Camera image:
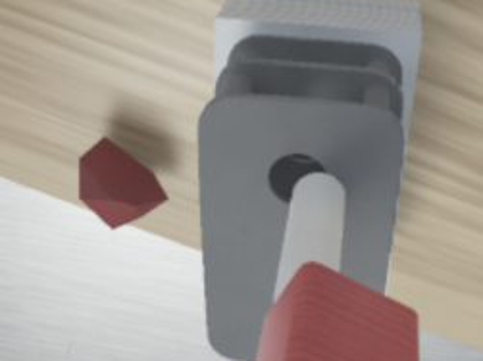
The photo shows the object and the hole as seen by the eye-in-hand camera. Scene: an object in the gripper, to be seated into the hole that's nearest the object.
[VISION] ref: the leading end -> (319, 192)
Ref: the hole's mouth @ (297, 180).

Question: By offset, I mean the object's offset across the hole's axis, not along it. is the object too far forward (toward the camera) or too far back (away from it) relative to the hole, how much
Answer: too far back, 2 mm

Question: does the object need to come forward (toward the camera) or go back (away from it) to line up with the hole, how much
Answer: forward, 2 mm

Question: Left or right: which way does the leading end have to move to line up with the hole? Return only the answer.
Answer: Left

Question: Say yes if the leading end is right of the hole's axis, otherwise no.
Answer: Yes

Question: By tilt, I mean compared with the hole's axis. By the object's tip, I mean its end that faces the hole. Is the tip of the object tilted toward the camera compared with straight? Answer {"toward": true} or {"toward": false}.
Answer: {"toward": true}

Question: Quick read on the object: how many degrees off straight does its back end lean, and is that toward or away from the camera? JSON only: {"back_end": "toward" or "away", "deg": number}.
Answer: {"back_end": "away", "deg": 3}
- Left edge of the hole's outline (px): (267, 175)
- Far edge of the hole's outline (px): (294, 205)

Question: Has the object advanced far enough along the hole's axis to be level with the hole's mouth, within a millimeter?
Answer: Yes
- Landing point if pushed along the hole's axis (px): (319, 191)
